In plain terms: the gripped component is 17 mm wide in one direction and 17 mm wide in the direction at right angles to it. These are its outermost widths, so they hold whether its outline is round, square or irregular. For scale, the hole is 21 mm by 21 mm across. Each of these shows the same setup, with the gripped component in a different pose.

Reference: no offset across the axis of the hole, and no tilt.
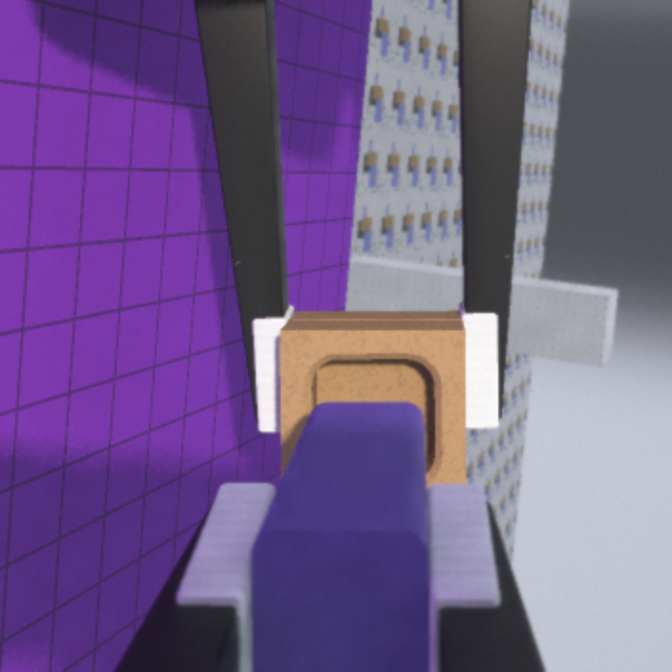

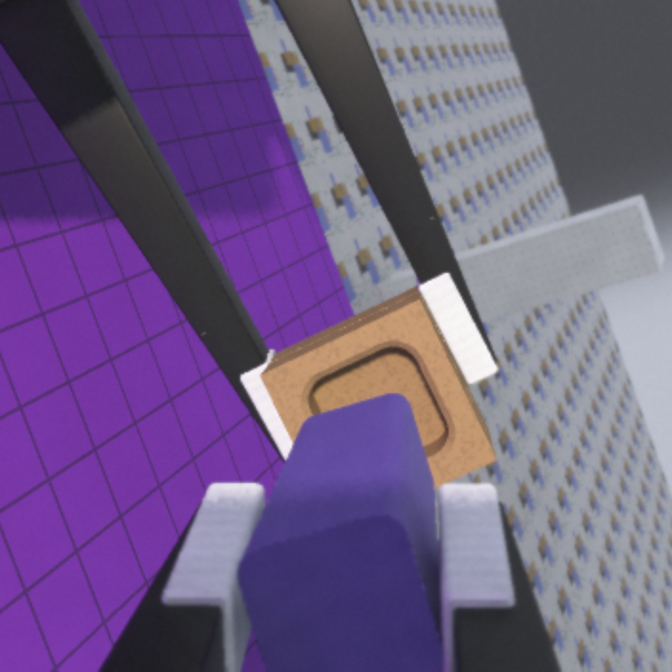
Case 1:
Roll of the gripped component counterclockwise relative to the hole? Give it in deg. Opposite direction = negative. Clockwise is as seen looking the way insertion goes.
-9
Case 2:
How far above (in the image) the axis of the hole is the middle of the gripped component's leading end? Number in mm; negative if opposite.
0.8
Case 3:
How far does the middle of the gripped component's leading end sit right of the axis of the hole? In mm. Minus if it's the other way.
-0.5
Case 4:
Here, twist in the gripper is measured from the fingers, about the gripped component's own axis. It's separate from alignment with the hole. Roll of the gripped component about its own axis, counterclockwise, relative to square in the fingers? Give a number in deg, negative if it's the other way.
17
